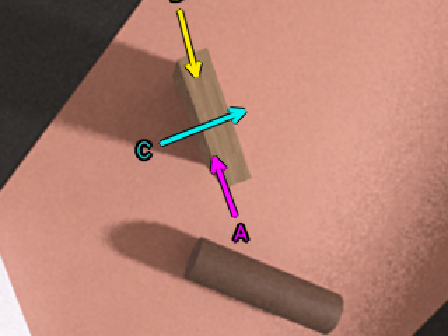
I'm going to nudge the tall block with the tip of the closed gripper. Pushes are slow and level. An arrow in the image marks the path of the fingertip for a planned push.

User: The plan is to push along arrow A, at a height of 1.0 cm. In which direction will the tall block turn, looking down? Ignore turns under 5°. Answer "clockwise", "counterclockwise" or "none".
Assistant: none
